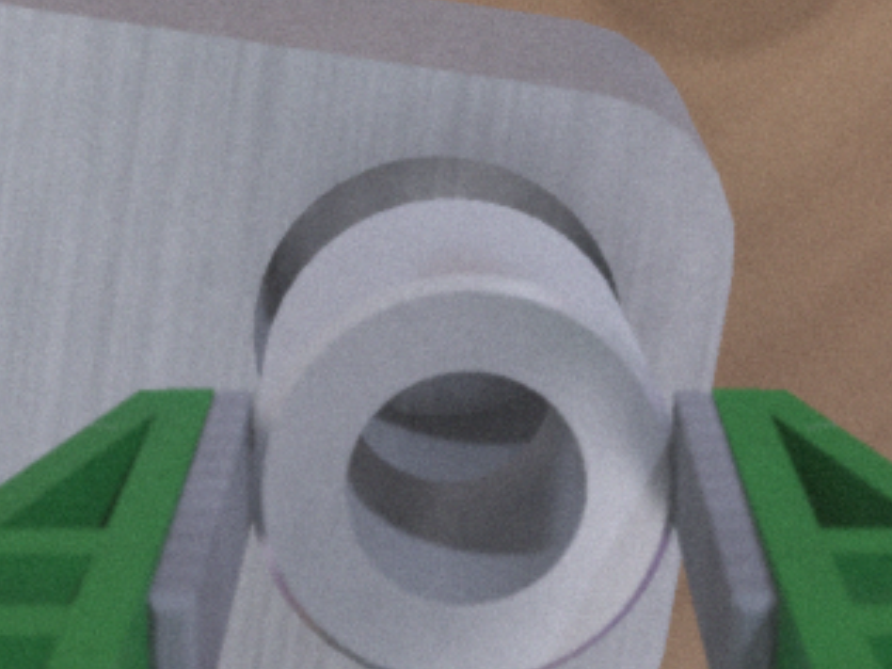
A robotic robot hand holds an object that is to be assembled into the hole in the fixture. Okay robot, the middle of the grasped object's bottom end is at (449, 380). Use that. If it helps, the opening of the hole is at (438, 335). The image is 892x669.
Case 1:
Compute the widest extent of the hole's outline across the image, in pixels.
369
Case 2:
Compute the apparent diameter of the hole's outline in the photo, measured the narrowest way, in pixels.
352
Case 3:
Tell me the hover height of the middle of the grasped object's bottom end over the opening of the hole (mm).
9.5
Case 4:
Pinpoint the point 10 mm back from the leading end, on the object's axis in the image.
(457, 433)
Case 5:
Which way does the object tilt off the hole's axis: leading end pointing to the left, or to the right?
Left
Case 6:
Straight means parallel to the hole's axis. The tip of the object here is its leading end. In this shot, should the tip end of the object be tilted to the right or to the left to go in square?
It should be tilted to the right.
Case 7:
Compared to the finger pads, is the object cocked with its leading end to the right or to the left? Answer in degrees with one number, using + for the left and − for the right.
3
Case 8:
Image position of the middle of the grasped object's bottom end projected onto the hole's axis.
(436, 385)
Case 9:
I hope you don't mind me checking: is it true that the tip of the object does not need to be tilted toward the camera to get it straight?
No
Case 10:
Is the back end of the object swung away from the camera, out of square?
No
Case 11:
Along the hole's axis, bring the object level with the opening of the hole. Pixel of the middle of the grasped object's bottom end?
(450, 332)
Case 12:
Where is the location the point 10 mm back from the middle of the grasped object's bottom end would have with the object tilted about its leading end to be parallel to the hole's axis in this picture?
(448, 439)
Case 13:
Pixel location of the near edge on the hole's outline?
(442, 156)
